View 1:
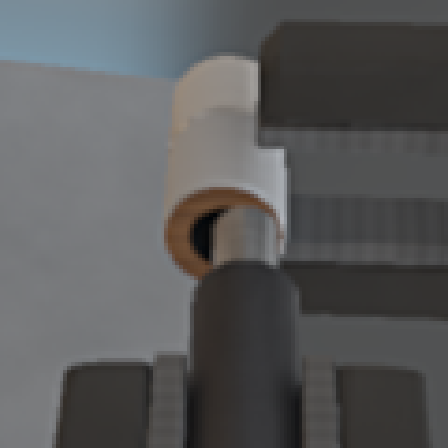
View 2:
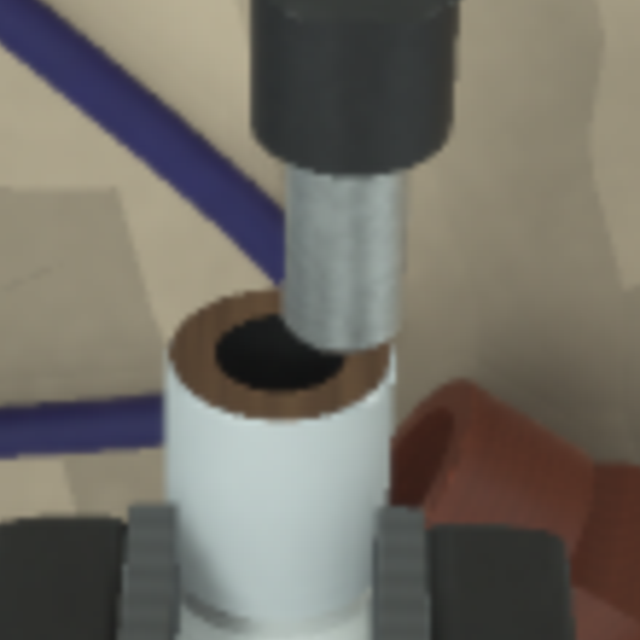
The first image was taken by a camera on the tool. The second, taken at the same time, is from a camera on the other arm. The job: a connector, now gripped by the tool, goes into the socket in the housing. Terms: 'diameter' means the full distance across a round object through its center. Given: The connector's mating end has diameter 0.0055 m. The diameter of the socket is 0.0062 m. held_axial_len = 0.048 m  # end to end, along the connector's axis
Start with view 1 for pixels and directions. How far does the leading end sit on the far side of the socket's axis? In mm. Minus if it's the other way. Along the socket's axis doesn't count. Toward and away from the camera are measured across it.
-2.9
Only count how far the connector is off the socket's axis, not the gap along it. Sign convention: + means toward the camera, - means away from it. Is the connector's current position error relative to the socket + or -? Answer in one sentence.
The error is +.
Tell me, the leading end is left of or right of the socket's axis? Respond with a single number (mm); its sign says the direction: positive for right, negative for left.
2.0
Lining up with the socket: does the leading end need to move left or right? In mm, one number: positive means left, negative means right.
2.0
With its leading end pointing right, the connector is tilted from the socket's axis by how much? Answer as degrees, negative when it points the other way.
0
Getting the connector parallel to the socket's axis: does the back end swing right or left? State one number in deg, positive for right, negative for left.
0
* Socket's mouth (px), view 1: (223, 236)
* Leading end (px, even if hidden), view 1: (246, 228)
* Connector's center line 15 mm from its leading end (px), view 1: (244, 333)
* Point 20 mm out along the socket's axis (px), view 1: (218, 377)
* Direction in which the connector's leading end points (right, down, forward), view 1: [0.04, -0.65, 0.76]
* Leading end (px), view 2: (342, 329)
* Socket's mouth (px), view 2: (280, 353)
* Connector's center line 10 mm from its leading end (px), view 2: (350, 141)
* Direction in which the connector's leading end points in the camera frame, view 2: [0.01, 0.74, 0.67]
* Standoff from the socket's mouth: 2.9 mm
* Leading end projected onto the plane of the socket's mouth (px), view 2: (340, 380)
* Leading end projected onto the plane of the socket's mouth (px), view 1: (247, 209)
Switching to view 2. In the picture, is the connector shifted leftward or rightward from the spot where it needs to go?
It's shifted rightward.
